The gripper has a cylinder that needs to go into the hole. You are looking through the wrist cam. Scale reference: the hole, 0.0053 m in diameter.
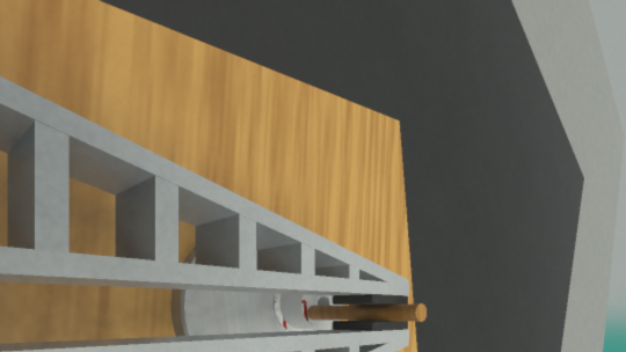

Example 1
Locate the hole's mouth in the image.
(324,304)

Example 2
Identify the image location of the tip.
(313,312)

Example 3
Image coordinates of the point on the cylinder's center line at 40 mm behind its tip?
(407,312)

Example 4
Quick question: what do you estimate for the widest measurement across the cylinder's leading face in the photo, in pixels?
14 px

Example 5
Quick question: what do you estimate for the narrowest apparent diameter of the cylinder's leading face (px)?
12 px

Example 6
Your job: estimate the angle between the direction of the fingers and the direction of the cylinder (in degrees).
90°

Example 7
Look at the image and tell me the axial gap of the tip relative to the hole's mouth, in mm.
1.2 mm

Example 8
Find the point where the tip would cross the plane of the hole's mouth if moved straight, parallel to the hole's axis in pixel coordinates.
(310,312)

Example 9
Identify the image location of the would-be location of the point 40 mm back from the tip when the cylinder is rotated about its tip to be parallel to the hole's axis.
(407,312)

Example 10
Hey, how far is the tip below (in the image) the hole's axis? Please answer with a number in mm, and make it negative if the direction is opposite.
2.7

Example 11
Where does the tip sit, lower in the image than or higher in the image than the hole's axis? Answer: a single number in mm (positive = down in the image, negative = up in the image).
2.7

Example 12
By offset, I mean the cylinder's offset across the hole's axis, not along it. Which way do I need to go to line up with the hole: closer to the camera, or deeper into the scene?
Deeper into the scene.

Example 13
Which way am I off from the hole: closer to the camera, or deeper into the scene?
Closer to the camera.
